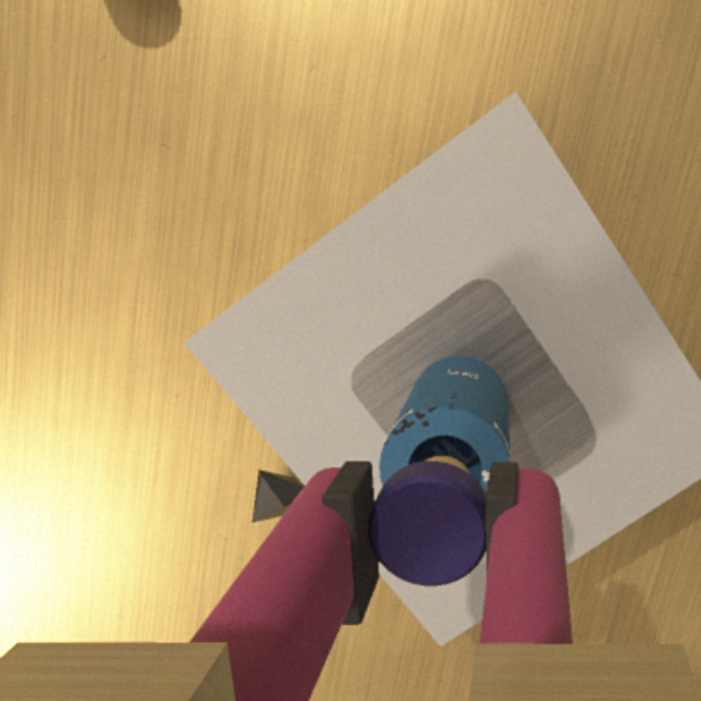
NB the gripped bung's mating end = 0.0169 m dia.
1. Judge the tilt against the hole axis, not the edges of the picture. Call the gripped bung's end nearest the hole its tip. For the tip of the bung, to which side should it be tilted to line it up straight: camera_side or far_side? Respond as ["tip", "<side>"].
["tip", "far_side"]
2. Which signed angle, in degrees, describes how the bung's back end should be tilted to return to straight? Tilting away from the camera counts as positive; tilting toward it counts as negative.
-2°
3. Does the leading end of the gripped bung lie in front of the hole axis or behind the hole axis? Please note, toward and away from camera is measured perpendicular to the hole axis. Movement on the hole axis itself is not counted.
behind
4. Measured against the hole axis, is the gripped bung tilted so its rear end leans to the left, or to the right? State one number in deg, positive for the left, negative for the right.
1
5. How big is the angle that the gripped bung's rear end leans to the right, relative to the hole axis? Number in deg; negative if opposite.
-1
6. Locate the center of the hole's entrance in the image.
(444, 470)
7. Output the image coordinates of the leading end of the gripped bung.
(442, 483)
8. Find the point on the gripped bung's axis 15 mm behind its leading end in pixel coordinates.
(435, 509)
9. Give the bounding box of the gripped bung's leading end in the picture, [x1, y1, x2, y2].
[413, 456, 471, 510]
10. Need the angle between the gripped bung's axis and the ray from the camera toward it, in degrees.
22
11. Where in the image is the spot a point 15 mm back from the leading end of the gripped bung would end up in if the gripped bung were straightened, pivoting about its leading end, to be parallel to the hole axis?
(437, 507)
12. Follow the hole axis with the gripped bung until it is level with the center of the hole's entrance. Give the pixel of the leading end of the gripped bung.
(444, 474)
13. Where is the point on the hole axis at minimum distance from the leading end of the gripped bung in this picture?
(442, 479)
